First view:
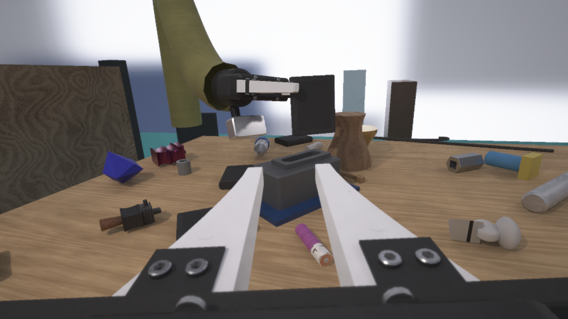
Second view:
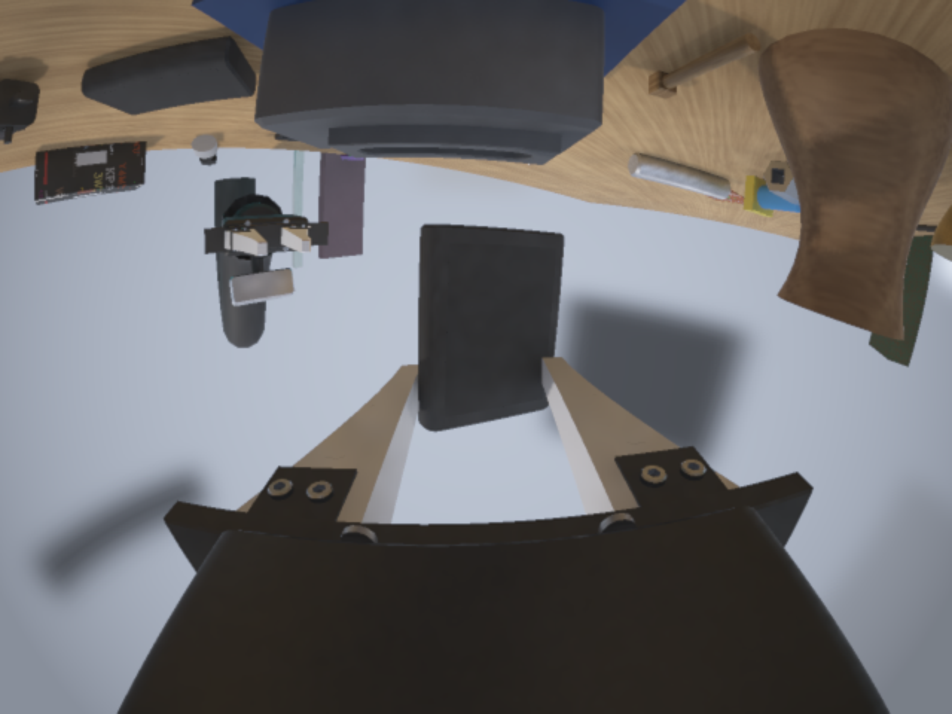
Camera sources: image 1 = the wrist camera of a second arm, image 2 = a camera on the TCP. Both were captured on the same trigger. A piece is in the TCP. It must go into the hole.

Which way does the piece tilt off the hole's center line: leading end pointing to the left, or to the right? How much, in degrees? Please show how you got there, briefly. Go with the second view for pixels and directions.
Leading end at (498, 227)
50 mm back along its center line: (489, 387)
If it were straight, that would be at (486, 383)
The difference has a component of 2.5 px to the right
At about 3.06 px/mm, that's 2.5 / 3.06 = 0.8 mm
Its rear end leans asin(0.8 / 50) = 1° that way, so its leading end points to the left
So: Left, 1 degree
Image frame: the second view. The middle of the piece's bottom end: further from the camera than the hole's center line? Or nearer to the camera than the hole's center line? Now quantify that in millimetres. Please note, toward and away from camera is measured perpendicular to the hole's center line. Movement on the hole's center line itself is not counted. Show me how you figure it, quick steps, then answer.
The second view: leading end at (498, 227), hole at (445, 152)
The first view: leading end at (313, 133), hole at (301, 155)
Let g be the gap along the axis, d the offset away from the second view's camera, and s the offset to the right in the second view
s ≈ 16.8 mm
In the second view it looks 21.4 mm out along the axis: 0.99 g + 0.16 d - 0.01 s = 21.4
In the first view it looks 13.4 mm across the axis (right is positive): 0.65 d + 0.76 s = 13.4
Solving: g = 21.6 mm, d = 1.0 mm
So: Further, 1.0 mm
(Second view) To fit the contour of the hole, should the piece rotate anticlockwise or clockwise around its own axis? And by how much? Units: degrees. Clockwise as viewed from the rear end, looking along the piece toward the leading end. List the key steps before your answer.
Across its leading end, its midline runs from (426, 223) to (557, 233)
Matched to the hole, that would run from (421, 225) to (572, 233)
So it's rolled about 28° clockwise
So: Anticlockwise, 28 degrees
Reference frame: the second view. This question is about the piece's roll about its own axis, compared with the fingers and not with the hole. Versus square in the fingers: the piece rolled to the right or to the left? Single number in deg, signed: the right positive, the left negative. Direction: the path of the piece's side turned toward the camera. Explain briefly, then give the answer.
Across its leading end, its midline runs from (426, 223) to (557, 233)
Square in the fingers, that would run from (421, 225) to (572, 233)
So it's rolled about 28° to the right
So: 28
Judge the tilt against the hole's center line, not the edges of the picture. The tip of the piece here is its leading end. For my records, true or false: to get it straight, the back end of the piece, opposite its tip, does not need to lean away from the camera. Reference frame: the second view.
False
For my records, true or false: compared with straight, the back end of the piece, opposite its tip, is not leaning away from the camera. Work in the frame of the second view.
True
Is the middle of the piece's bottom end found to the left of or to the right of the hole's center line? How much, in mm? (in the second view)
Right, 16.8 mm
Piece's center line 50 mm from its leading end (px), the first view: (312, 85)
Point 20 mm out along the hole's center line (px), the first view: (301, 137)
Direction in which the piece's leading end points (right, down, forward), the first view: [0.06, 0.97, 0.23]
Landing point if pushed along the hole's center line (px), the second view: (503, 156)
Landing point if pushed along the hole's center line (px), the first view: (314, 153)
